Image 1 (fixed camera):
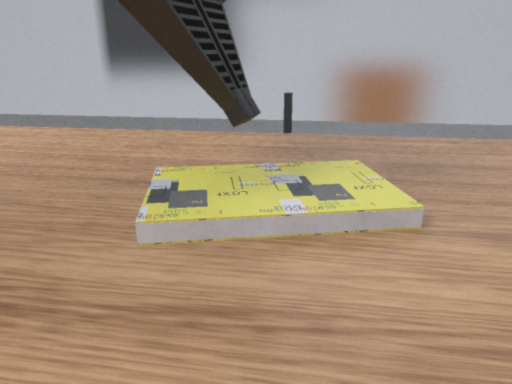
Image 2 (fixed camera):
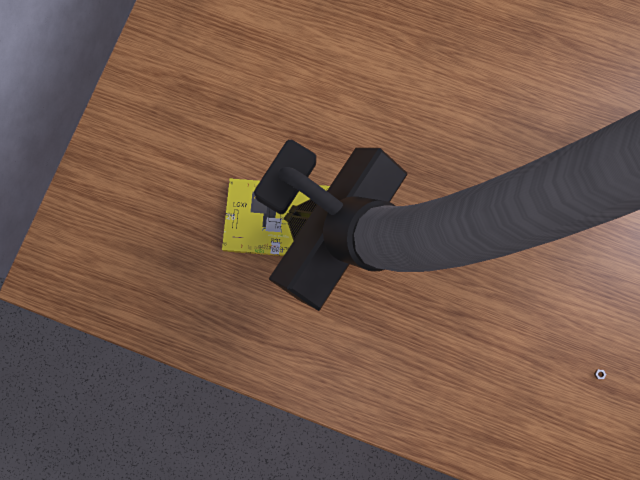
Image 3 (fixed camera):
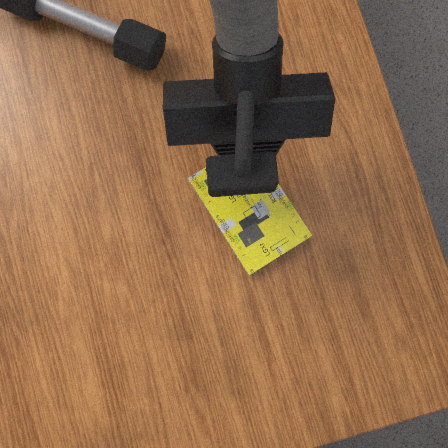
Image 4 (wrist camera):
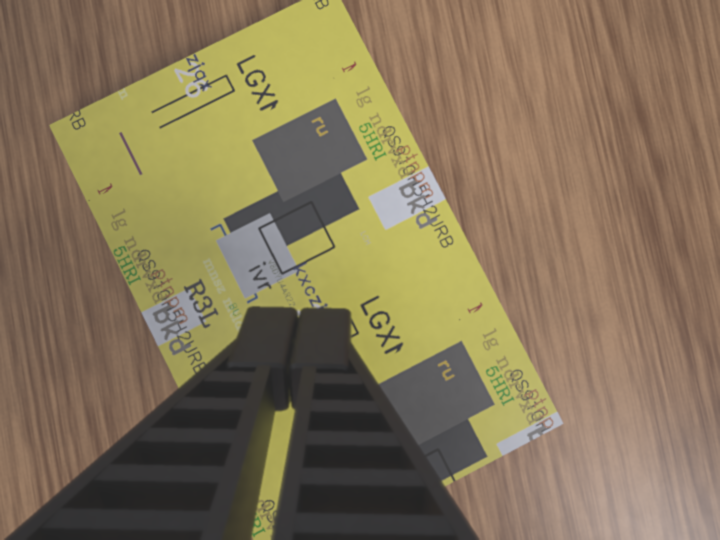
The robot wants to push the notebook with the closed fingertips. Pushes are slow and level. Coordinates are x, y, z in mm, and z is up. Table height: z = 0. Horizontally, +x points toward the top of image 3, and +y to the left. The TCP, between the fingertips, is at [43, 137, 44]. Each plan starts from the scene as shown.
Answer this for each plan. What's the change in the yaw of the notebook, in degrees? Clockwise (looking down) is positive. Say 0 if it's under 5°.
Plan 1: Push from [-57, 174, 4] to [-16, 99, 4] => -32
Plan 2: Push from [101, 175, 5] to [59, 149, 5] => 0
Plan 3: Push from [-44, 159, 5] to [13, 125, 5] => -26
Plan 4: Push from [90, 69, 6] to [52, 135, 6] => -22
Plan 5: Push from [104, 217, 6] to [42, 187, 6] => -13
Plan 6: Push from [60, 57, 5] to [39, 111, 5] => 0
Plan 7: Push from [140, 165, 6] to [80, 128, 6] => 12
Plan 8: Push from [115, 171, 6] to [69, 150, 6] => 0
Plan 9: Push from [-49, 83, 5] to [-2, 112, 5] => 0
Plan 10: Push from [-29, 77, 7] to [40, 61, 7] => -30
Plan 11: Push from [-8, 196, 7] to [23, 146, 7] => 0
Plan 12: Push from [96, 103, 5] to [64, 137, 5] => -20
